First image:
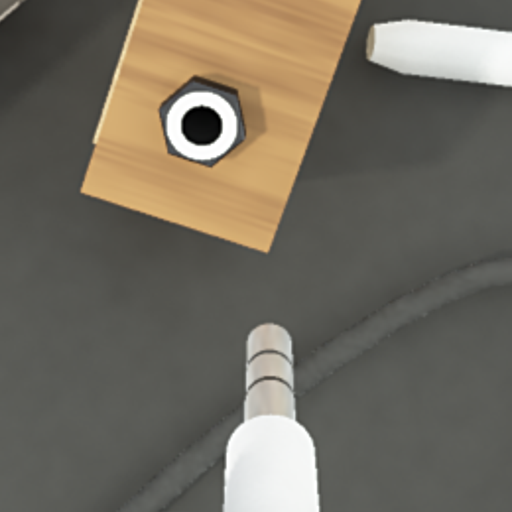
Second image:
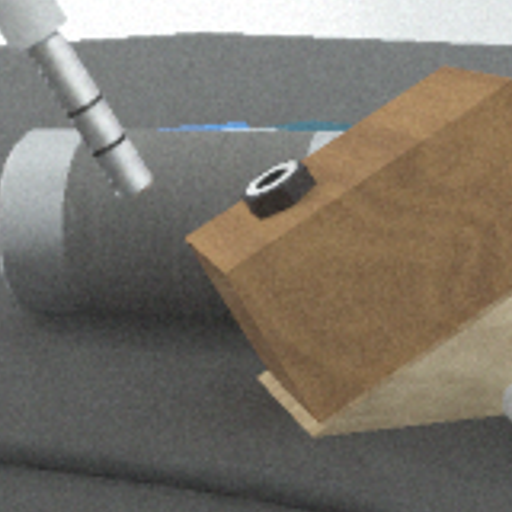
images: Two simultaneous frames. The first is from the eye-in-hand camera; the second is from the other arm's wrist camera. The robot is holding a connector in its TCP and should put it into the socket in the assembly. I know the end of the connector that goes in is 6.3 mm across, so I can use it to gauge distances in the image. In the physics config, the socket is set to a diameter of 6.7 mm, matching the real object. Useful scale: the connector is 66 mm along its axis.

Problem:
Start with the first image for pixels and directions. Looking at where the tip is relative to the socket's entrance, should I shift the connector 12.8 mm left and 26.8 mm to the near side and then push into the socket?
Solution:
Yes. It's already straight, so go ahead.
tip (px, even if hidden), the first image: [269, 341]
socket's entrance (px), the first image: [201, 125]
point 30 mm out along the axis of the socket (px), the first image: [187, 189]
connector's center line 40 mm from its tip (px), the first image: [271, 503]
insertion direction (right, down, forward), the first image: [0.00, -0.23, 0.97]
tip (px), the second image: [139, 192]
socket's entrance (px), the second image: [271, 178]
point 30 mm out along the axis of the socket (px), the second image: [186, 37]
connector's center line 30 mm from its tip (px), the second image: [40, 35]
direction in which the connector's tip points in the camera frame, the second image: [0.50, 0.83, 0.26]
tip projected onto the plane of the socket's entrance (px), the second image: [188, 270]
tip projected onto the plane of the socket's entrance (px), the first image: [269, 295]
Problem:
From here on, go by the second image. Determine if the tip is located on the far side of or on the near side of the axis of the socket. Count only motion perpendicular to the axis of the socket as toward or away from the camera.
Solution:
near side
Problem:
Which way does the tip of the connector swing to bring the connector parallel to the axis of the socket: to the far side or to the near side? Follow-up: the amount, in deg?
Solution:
0 degrees
